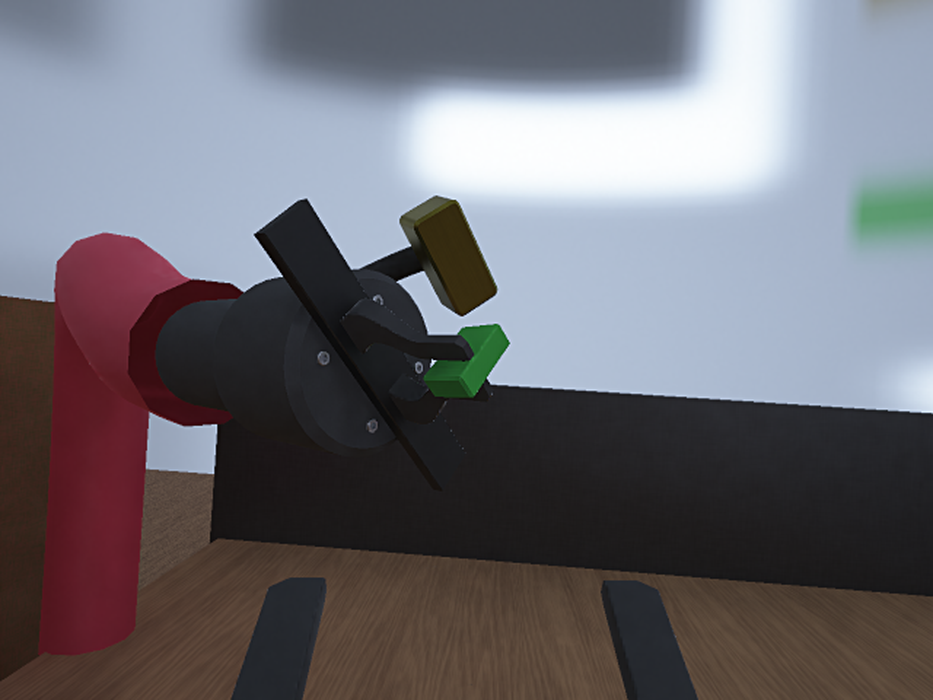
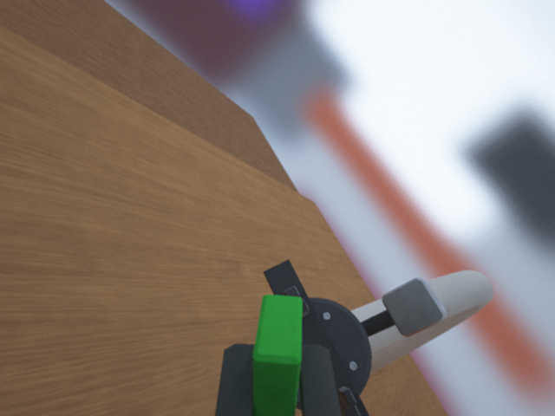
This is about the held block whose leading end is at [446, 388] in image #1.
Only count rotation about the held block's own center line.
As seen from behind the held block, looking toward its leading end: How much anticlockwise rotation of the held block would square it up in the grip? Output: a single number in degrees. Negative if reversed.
5
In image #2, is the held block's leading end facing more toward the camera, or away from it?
away
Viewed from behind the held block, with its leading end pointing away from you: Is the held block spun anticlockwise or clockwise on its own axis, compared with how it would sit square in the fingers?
clockwise
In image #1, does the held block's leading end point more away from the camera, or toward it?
toward
